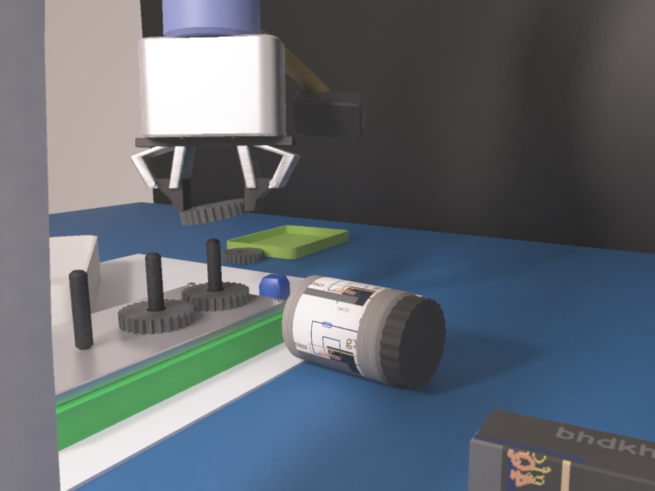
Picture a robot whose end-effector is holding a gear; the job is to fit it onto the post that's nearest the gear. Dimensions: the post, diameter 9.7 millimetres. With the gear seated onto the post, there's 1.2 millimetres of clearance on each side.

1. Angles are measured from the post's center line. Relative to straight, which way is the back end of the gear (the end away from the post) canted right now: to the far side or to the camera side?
Far side

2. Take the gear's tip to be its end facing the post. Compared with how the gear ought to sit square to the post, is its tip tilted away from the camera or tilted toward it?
Toward it

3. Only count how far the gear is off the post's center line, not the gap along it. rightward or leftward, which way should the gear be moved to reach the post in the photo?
leftward

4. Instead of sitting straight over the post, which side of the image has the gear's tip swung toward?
Right

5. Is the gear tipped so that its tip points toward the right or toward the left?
Its tip points toward the right.

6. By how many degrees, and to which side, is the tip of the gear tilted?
9° to the right
